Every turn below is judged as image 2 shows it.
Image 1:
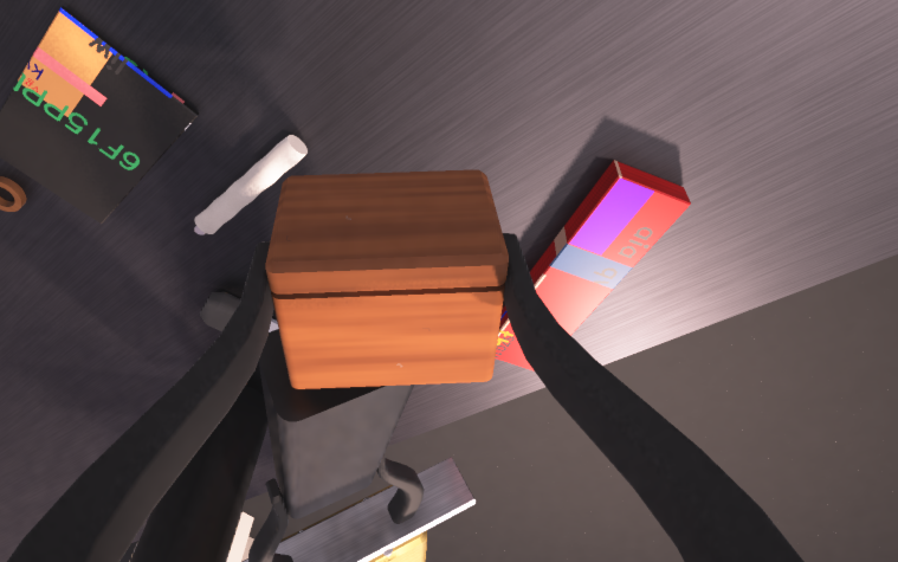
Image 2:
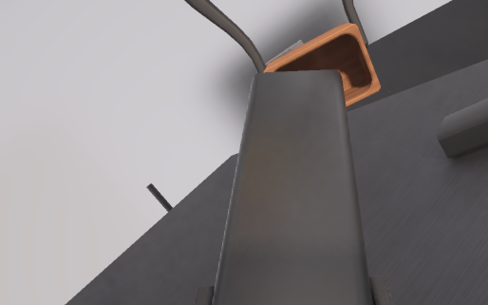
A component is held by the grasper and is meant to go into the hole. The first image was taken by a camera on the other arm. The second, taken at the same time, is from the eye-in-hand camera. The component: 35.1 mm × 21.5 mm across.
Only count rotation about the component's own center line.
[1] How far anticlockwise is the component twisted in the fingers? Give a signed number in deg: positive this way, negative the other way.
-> 0.8
